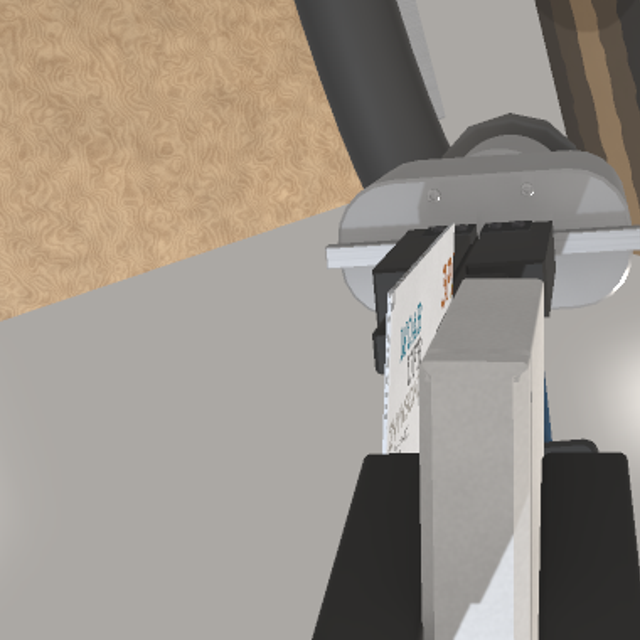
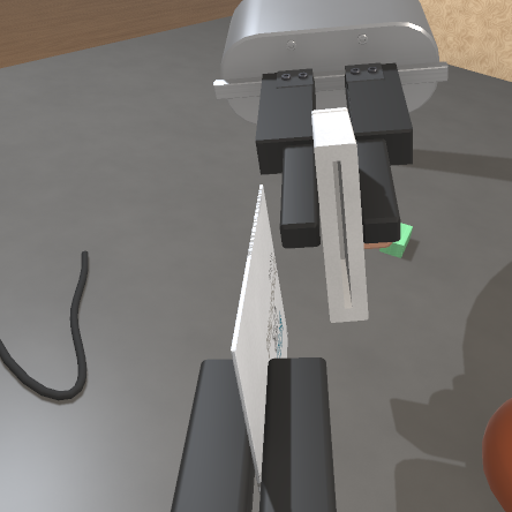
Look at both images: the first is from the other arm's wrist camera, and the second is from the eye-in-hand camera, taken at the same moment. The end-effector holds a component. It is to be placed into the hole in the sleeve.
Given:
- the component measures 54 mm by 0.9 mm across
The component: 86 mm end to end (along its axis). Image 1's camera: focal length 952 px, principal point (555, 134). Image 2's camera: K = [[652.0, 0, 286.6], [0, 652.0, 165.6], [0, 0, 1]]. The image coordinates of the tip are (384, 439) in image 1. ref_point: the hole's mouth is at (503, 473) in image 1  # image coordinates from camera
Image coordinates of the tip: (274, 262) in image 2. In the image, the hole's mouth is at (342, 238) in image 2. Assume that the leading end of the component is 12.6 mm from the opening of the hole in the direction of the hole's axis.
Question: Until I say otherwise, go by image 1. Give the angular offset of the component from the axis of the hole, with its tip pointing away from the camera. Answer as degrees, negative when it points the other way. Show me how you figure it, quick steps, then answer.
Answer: Tip at (384, 439)
30 mm back along its center line: (413, 386)
If it were straight, that would be at (414, 380)
The difference has a component of 6.1 px away from the camera
At about 4.51 px/mm, that's 6.1 / 4.51 = 1.4 mm
Its tail end leans asin(1.4 / 30) = 3° that way, so its tip points towards the camera
Answer: -3

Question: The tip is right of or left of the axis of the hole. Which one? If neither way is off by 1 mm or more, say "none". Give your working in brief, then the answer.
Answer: Tip at (384, 439), hole at (503, 473)
Gap along the axis ≈ 12.6 mm
Pushed straight in, it lands at (369, 471)
Its miss has a component of 127.7 px left
Scale that way ≈ 5.94 px/mm
Offset = 127.7 / 5.94 = 21.5 mm
Answer: left

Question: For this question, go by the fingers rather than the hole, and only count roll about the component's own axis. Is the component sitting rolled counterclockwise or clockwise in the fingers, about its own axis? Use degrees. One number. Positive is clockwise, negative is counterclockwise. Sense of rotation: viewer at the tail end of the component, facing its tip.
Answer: -6

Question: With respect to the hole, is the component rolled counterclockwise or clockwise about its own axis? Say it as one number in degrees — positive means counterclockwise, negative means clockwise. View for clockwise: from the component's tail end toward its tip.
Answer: +2

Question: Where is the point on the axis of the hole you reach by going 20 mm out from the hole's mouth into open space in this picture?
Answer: (512, 425)

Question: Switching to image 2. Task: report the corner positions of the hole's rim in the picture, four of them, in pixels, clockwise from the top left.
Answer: (332, 161), (340, 160), (352, 308), (344, 308)

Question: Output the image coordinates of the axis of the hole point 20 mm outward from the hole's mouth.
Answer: (347, 268)

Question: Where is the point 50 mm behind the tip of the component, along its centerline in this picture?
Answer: (266, 356)

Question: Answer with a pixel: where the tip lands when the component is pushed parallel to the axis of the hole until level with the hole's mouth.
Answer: (275, 243)

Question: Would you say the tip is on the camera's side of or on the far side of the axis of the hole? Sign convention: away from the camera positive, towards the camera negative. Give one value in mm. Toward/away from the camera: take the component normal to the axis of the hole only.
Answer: +1.2

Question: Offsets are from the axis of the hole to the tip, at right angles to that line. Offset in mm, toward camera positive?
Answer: -1.2 mm
